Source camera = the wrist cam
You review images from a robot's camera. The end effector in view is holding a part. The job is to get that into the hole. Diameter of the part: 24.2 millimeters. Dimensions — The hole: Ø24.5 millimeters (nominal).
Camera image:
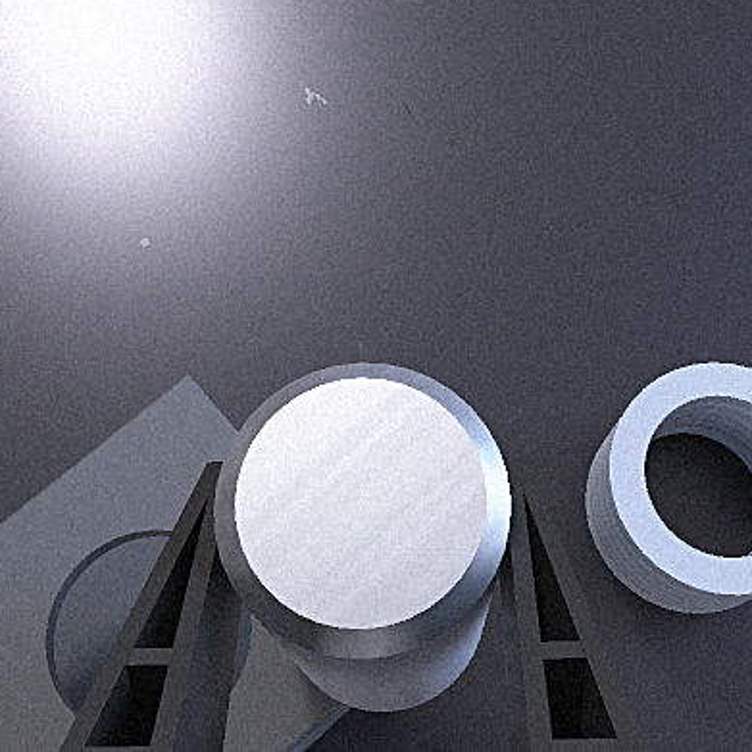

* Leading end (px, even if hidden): x=384, y=607
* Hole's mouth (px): x=149, y=632
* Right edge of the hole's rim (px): x=251, y=633
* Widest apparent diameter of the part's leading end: 171 px
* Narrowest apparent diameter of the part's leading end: 164 px
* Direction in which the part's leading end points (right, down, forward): [-0.01, 0.40, 0.91]
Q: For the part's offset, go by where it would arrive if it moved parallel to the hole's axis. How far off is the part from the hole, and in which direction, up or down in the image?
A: 3 mm up
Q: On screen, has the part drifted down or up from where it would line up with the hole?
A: Up
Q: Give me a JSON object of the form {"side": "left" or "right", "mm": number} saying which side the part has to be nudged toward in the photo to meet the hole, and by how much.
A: {"side": "left", "mm": 28}
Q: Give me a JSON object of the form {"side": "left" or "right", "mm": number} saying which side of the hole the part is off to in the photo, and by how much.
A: {"side": "right", "mm": 28}
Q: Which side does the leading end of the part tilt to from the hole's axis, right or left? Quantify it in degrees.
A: Right, 2.5 degrees
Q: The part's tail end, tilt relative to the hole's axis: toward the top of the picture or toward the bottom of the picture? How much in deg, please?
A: Up, 1.4 degrees
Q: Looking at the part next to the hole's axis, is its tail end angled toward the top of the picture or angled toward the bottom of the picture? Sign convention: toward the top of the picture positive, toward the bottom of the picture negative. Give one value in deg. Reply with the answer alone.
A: 1.4
